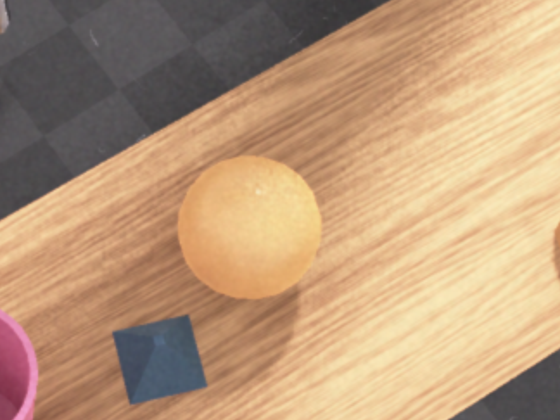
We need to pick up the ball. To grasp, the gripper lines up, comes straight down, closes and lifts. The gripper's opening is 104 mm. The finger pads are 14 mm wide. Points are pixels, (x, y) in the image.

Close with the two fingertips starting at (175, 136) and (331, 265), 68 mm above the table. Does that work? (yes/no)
no
